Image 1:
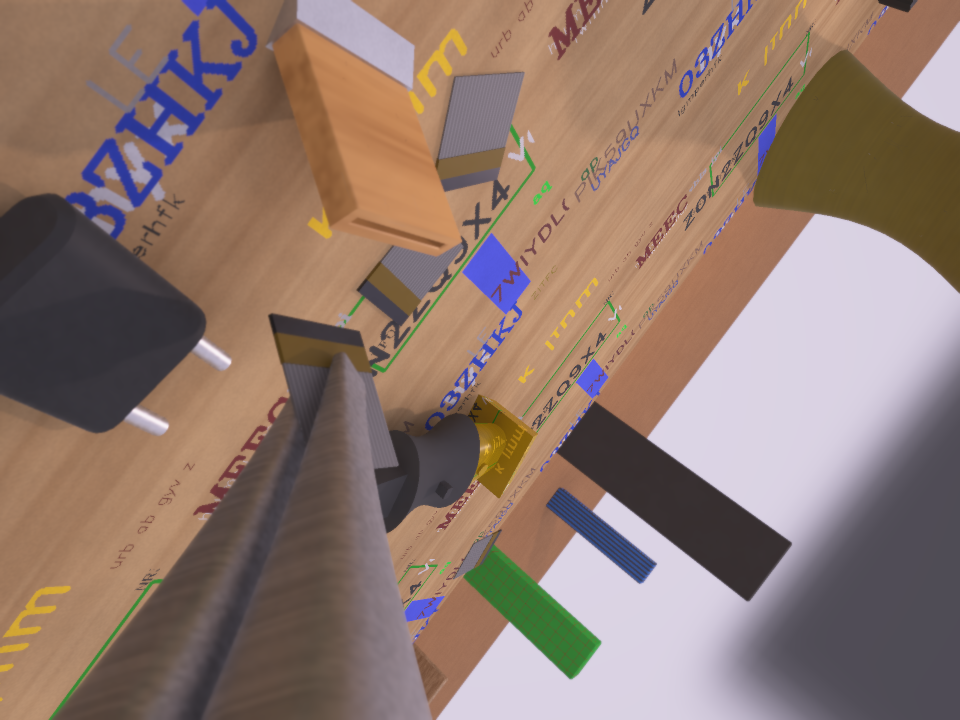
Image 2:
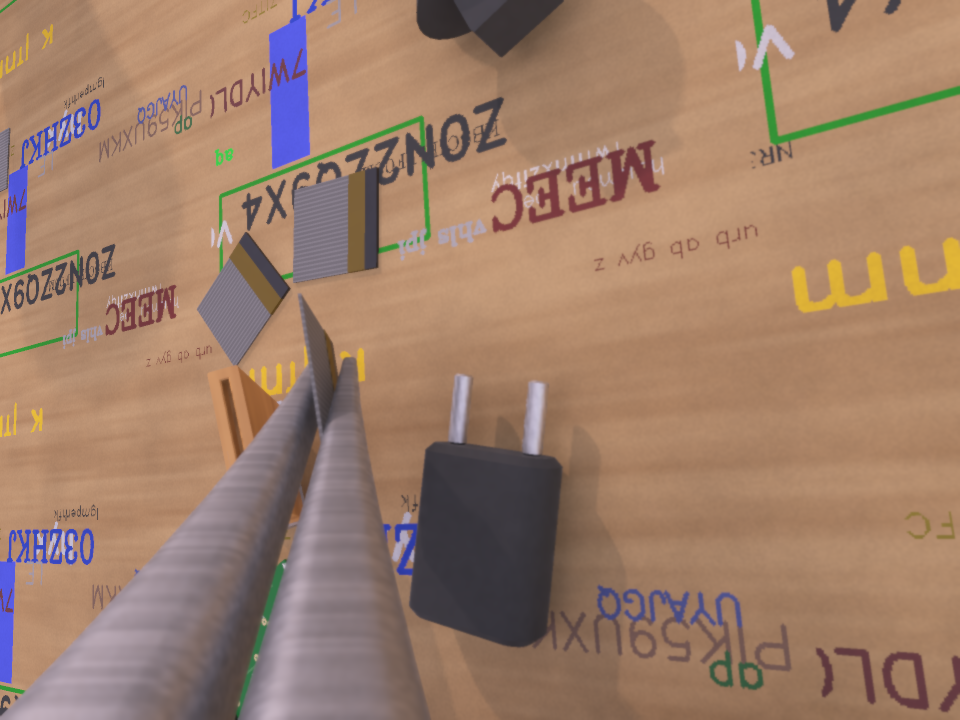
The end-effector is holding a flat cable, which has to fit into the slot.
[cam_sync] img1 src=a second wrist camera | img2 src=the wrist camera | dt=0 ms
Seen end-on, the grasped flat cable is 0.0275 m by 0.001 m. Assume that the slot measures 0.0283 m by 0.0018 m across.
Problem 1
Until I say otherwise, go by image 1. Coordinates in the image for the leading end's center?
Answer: [317, 323]
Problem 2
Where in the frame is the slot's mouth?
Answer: [402, 235]
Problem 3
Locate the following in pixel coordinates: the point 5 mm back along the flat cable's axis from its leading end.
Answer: [324, 346]
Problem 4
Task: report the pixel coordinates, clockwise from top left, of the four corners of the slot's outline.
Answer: [349, 223], [357, 218], [446, 245], [439, 249]
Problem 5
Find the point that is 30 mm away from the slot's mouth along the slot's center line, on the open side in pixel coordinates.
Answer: [452, 381]
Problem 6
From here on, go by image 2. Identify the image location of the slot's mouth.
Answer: [236, 437]
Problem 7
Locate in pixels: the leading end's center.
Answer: [340, 402]
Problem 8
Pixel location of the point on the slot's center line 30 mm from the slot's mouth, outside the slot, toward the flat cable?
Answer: [184, 405]
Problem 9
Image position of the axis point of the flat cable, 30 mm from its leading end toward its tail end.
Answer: [311, 367]
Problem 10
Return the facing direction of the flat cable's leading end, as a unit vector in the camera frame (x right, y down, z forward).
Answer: [-0.03, 0.27, 0.96]
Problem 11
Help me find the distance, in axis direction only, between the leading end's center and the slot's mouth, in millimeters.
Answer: 7.4 mm
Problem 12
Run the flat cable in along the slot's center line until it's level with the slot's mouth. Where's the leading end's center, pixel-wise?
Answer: [346, 410]
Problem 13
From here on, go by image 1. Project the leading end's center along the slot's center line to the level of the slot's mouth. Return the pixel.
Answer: [307, 291]
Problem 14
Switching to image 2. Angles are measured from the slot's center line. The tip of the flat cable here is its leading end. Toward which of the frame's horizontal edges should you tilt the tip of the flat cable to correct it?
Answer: Toward the bottom edge
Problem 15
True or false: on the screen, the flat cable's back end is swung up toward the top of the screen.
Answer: False
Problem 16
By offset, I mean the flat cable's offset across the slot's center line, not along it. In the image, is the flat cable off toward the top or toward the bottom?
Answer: Top
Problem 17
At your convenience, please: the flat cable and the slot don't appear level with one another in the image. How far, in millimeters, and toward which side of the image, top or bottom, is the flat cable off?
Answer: Toward the top, 6.3 mm
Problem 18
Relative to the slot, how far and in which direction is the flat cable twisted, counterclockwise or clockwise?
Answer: It's twisted 5° clockwise.
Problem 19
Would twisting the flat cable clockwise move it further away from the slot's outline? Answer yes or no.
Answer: Yes
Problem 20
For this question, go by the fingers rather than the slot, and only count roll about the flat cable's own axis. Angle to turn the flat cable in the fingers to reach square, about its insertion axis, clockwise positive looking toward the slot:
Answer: +12°
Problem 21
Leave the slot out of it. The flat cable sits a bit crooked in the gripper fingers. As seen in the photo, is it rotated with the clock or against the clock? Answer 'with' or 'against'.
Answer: against
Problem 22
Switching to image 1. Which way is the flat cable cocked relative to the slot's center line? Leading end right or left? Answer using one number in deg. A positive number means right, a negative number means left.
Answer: +1
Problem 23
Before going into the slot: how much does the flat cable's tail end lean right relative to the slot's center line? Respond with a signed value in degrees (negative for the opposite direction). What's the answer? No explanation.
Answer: -1
